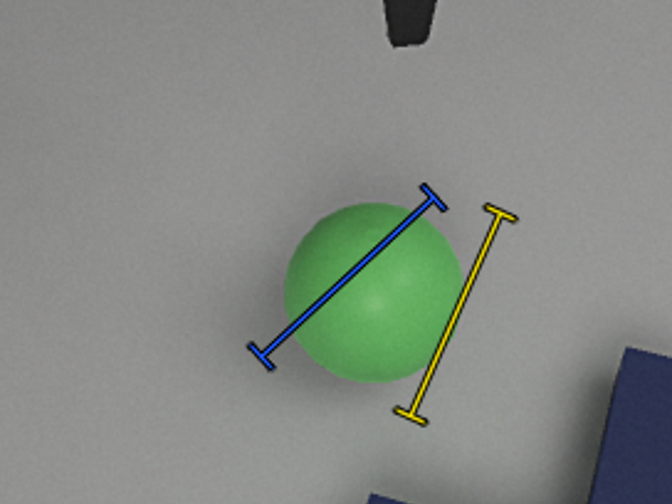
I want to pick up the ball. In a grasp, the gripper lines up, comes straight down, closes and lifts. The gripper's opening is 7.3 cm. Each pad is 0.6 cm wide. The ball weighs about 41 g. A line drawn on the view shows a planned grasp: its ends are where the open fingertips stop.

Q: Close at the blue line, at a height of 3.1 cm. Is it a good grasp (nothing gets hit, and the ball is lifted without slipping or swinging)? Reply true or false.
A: true
